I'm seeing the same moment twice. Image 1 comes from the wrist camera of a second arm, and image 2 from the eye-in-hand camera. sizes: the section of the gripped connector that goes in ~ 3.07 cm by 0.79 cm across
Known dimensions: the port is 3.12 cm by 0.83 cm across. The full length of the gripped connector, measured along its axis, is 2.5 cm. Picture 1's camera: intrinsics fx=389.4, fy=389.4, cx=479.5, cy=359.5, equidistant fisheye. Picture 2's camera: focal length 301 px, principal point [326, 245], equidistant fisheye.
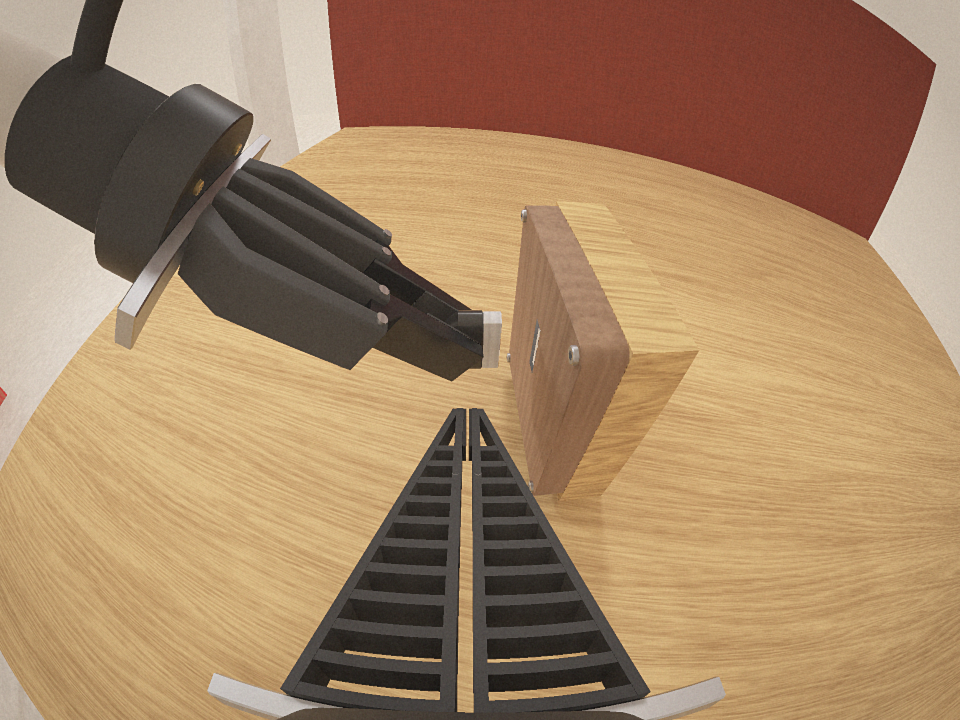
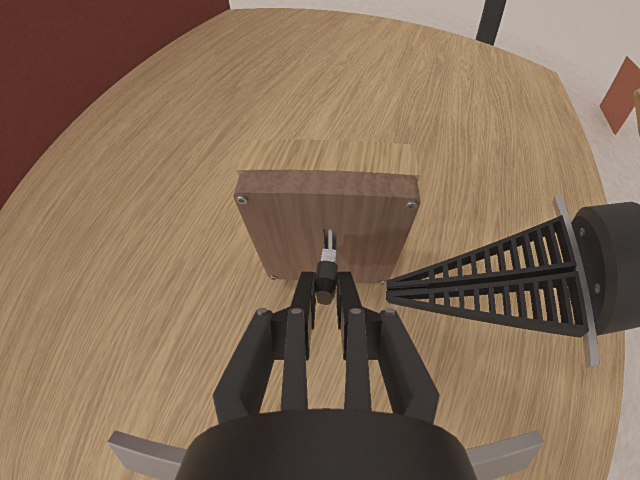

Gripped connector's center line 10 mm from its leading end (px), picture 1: [478, 340]
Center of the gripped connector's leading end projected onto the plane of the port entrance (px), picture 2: [330, 237]
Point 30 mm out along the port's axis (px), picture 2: [327, 282]
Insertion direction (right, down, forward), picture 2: [0.06, -0.87, 0.50]
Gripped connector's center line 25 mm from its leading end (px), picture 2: [324, 298]
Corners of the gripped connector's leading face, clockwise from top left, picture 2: [322, 248], [336, 249], [334, 271], [323, 270]
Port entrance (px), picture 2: [330, 241]

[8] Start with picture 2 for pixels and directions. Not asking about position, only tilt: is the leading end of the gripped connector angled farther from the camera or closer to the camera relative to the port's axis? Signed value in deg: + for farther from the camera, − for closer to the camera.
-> 0
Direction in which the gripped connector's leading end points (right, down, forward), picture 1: [1.00, 0.00, 0.03]
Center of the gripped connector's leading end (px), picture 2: [329, 260]

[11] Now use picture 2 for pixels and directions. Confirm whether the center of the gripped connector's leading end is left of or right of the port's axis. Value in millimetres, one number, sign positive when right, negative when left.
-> 0.0
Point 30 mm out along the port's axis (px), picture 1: [473, 350]
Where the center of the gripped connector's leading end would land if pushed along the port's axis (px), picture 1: [536, 339]
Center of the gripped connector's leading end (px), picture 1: [499, 340]
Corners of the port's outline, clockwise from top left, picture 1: [536, 318], [540, 330], [532, 374], [529, 361]
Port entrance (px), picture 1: [534, 347]

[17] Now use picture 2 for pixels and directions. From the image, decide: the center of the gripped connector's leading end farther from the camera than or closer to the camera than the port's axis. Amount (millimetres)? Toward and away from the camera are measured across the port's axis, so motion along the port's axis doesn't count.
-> Closer, 5.8 mm

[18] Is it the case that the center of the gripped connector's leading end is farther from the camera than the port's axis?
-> No

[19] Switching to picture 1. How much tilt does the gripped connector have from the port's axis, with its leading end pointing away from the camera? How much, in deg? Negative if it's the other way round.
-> -3

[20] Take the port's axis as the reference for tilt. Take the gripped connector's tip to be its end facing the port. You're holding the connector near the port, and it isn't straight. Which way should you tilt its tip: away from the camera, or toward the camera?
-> away

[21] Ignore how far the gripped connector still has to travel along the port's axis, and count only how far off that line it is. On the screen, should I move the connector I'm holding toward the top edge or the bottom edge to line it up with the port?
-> bottom

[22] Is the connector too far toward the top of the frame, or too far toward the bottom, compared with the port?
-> Too far toward the top
